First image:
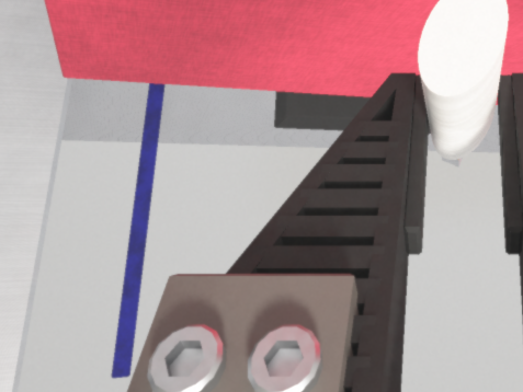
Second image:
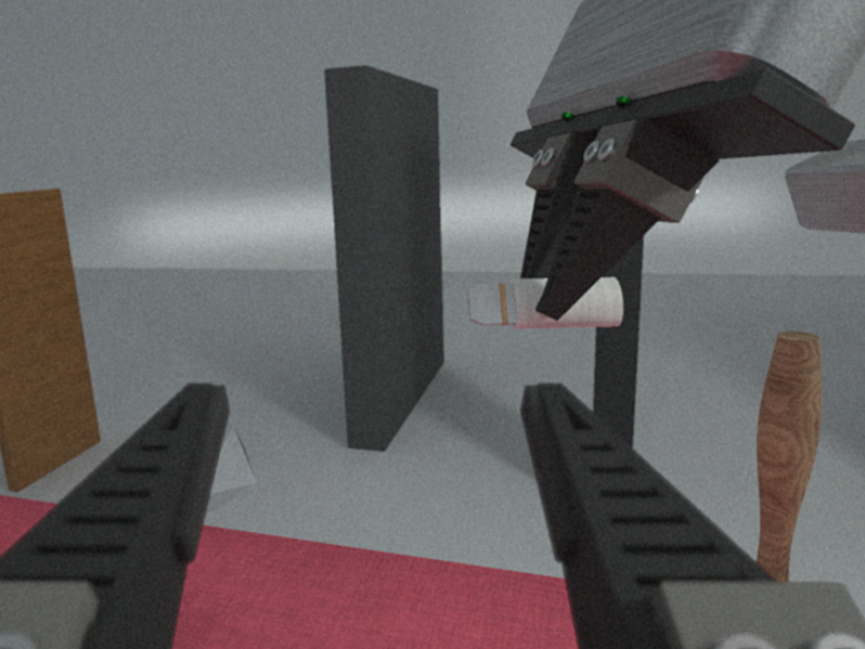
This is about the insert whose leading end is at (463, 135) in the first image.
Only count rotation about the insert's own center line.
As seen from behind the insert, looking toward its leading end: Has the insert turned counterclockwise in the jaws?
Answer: no
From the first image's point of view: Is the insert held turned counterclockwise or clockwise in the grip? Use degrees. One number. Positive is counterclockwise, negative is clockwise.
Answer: -21.7
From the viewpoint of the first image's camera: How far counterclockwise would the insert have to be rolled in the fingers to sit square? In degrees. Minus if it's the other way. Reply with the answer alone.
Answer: 21.7
